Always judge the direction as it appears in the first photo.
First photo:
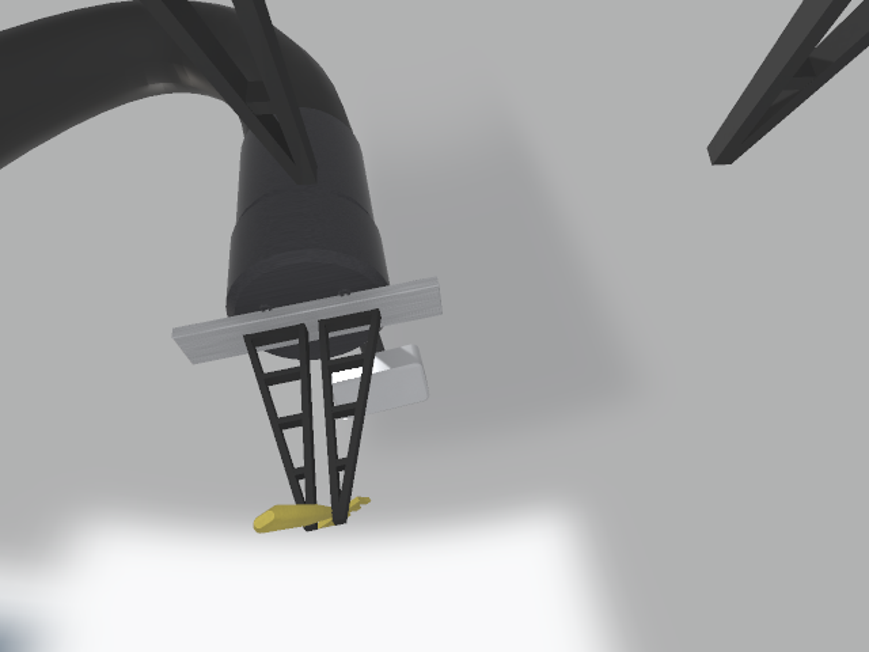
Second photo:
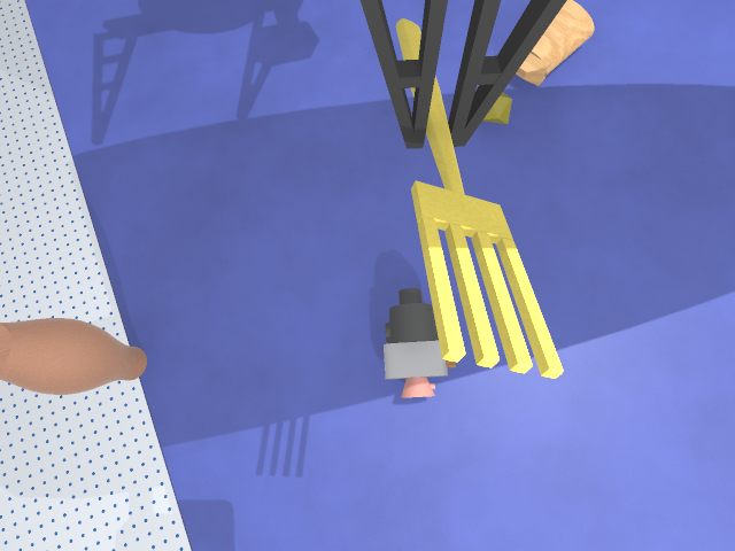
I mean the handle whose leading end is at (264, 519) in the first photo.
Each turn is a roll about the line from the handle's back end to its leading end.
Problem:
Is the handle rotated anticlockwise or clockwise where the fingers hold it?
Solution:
anticlockwise

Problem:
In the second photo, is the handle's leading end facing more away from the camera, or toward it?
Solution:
away
